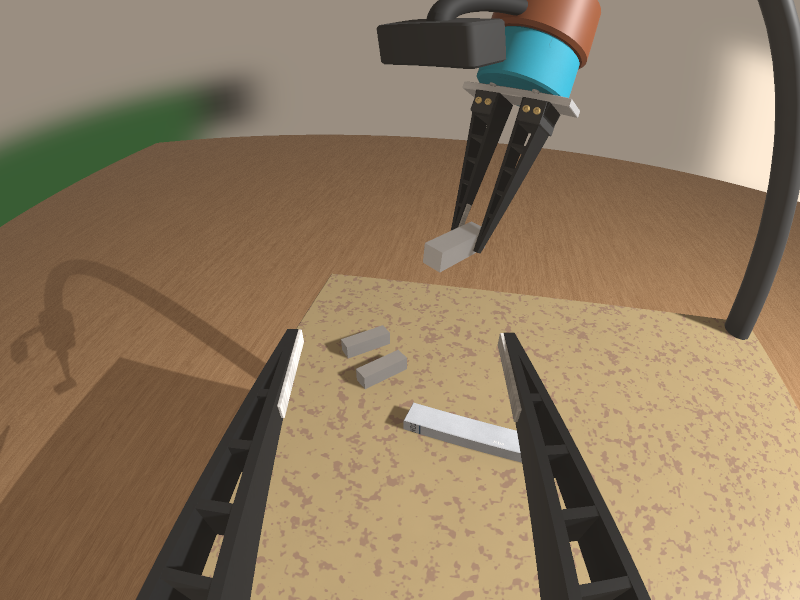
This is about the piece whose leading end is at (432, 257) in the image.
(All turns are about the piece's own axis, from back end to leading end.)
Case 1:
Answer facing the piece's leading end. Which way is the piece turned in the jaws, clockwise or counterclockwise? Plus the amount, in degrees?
Clockwise, 6°

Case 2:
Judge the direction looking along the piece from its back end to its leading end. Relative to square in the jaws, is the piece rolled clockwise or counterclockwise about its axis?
Counterclockwise

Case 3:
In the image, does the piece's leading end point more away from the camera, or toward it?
Toward
